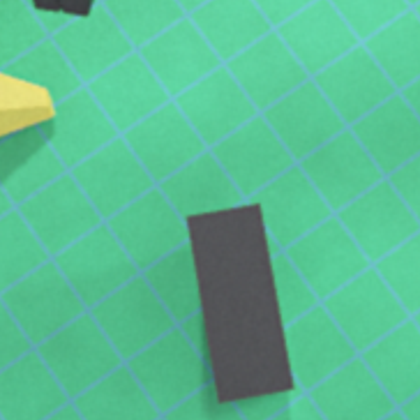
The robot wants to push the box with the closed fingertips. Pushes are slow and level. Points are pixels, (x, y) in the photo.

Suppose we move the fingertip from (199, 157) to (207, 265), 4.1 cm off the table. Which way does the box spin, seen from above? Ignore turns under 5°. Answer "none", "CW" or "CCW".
CCW

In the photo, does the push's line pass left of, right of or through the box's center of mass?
Left of it

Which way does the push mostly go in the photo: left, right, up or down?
down
